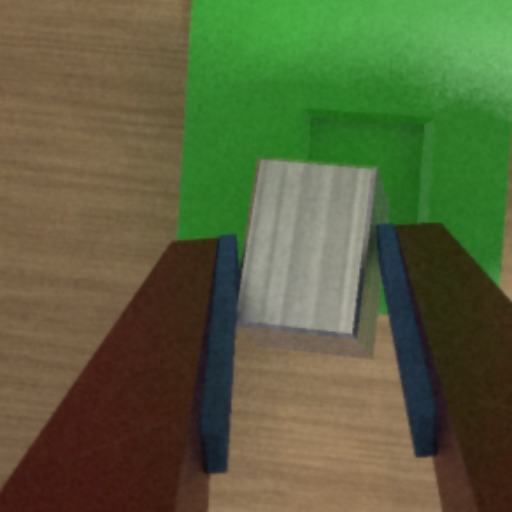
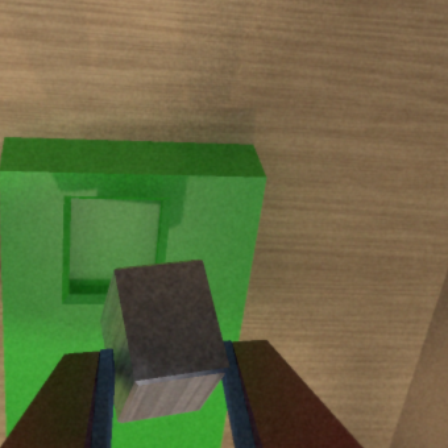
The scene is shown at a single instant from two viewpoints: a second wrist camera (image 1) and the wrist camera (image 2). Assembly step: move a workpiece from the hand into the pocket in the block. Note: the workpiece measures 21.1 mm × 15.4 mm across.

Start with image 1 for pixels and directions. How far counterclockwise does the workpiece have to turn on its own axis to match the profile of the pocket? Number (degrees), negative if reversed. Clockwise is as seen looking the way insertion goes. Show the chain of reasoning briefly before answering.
Across its leading end, its midline runs from [277, 269] to [377, 280]
Matched to the pocket, that would run from [277, 271] to [378, 279]
So it's rolled about 1° clockwise
So: 1
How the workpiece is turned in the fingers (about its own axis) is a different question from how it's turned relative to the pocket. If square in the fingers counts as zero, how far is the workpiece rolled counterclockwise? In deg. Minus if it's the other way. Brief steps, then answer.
Across its leading end, its midline runs from [277, 269] to [377, 280]
Square in the fingers, that would run from [277, 280] to [378, 270]
So it's rolled about 12° clockwise
So: -12
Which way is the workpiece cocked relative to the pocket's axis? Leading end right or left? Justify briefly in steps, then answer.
Leading end at [327, 275]
20 mm back along its center line: [304, 243]
If it were straight, that would be at [324, 324]
The difference has a component of 20.3 px left
At about 8.23 px/mm, that's 20.3 / 8.23 = 2.5 mm
Its back end leans asin(2.5 / 20) = 7° that way, so its leading end points right
So: Right
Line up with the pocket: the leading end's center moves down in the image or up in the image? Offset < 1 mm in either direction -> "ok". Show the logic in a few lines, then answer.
Leading end at [327, 275], pocket at [362, 196]
Gap along the axis ≈ 20.4 mm
Pushed straight in, it lands at [329, 237]
Its miss has a component of 40.6 px down in the image
Scale that way ≈ 6.22 px/mm
Offset = 40.6 / 6.22 = 6.5 mm
So: Up
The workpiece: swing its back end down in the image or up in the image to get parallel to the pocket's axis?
Down
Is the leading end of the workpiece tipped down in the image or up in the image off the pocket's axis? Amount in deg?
27 degrees down
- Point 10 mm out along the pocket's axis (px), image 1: [363, 211]
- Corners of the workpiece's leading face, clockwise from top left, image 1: [288, 200], [385, 209], [369, 355], [266, 343]
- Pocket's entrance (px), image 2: [115, 252]
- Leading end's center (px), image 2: [148, 288]
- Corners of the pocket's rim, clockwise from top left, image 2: [71, 202], [163, 204], [154, 298], [68, 298]
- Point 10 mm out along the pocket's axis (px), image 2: [117, 283]
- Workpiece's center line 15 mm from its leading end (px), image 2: [165, 369]
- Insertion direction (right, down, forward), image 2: [-0.12, -0.51, 0.85]
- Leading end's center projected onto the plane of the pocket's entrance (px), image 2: [140, 225]
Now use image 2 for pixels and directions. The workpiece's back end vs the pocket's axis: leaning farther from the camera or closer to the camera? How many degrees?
28 degrees farther
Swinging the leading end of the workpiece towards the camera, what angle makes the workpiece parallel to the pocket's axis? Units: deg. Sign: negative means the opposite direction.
-28
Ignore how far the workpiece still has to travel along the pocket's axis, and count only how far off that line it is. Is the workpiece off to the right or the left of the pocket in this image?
The right
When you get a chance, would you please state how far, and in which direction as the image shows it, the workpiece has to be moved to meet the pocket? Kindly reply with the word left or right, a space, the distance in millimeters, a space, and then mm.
left 5.7 mm
